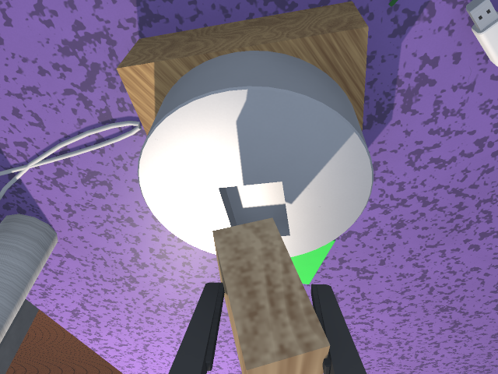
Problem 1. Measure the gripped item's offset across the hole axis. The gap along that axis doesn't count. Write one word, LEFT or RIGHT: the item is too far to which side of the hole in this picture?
LEFT
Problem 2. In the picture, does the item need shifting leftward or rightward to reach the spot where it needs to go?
It needs shifting rightward.
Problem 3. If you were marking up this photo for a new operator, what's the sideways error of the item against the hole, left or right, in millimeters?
Left, 4.5 mm
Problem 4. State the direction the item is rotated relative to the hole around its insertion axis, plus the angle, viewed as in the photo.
clockwise, 8°
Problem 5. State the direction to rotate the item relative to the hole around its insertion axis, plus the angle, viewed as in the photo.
counterclockwise, 8°
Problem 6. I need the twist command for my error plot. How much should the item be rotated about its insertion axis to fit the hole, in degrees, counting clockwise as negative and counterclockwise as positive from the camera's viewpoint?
8°
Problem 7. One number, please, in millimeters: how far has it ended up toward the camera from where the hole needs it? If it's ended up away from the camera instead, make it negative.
-1.8 mm
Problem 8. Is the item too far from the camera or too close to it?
Too far from the camera, by 1.8 mm.
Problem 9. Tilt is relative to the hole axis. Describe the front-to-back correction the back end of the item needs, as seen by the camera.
Leaning away from the camera
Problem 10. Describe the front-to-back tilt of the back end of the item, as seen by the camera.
Leaning toward the camera
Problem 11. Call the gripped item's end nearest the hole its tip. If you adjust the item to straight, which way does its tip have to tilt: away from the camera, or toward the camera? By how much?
Toward the camera, 5 degrees
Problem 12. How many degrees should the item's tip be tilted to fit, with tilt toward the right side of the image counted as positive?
17°
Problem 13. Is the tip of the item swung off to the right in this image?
No.
